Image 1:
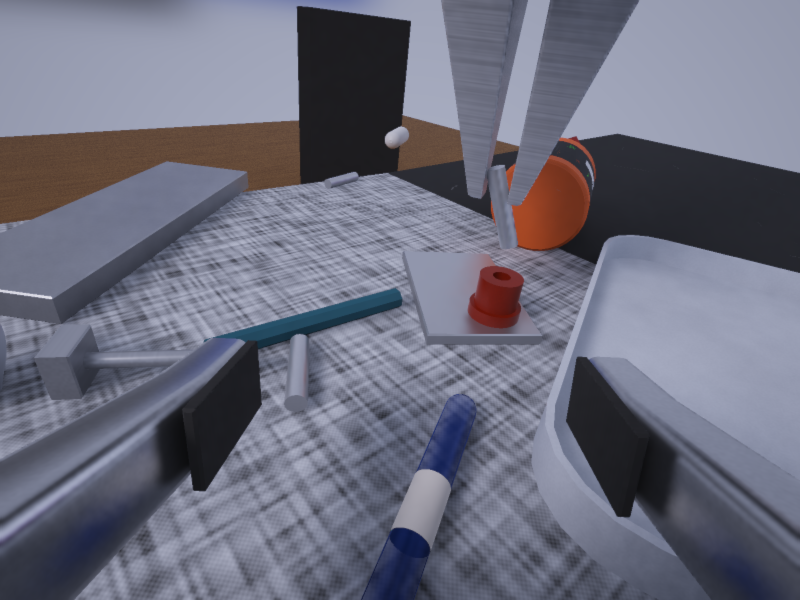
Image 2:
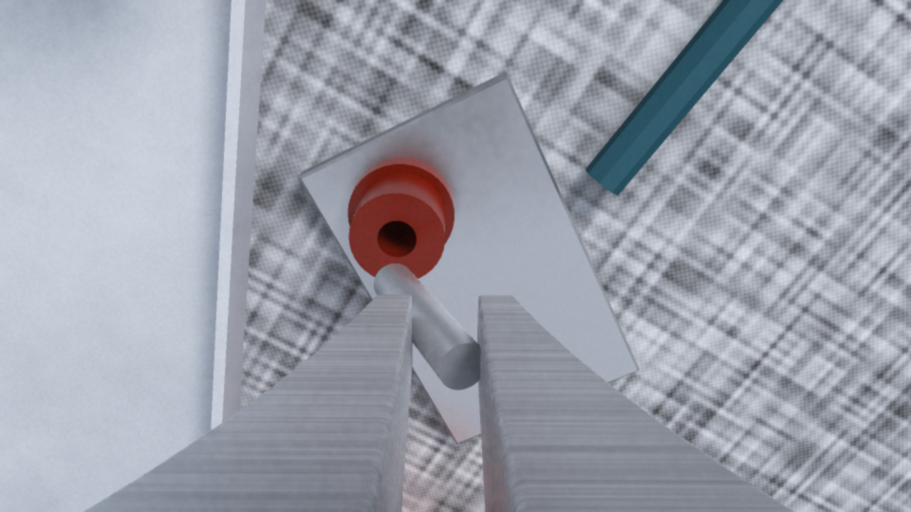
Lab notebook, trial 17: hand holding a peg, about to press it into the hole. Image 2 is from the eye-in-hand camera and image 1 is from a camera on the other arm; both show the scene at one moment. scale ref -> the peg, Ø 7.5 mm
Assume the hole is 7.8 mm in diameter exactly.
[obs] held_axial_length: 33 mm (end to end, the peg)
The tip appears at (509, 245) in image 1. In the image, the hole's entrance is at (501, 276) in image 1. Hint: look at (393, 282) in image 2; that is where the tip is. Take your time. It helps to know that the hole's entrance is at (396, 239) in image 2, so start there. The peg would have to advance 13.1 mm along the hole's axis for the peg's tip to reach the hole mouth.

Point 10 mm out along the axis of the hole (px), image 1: (506, 255)
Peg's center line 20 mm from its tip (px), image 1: (500, 200)
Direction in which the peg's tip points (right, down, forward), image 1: [0.27, 0.87, 0.41]
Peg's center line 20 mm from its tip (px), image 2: (431, 328)
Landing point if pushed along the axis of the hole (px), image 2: (398, 255)
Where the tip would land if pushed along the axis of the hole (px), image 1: (502, 272)

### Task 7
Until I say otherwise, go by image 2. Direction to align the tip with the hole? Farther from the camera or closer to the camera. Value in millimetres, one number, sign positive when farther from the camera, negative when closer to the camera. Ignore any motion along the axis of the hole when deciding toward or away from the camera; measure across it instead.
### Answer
-3.4

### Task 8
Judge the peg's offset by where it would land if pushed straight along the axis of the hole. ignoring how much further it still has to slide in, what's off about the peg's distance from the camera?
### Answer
it's too far

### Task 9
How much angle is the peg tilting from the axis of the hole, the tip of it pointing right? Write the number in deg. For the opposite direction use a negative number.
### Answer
-21

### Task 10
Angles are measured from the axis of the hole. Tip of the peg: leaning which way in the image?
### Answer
Left

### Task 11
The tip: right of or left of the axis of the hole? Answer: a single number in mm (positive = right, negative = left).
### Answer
0.8

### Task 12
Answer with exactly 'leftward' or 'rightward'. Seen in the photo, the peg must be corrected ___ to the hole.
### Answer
leftward

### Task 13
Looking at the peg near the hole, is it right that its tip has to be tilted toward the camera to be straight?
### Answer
Yes

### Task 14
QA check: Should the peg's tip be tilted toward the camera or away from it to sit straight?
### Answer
The tip should be tilted 6° toward the camera.
